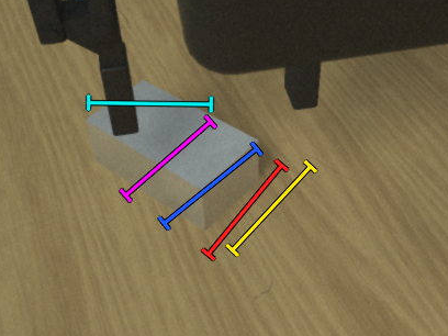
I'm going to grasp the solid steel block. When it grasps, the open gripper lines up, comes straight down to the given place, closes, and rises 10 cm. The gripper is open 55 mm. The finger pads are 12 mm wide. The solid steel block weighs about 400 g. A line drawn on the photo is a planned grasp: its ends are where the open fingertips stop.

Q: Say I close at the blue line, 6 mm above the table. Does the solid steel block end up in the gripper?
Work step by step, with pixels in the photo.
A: Open fingertips: (164, 223) and (256, 148)
Way in: clear.
The fingers overlap it by 17 mm from their tips.
Width at the pads: 34 mm
Once gripped, the pads press on it head-on.
Weight: about 400 g
Center of mass: (172, 151), 22 mm horizontally from the middle of where it's gripped
The pads can hold that.
Answer: Yes
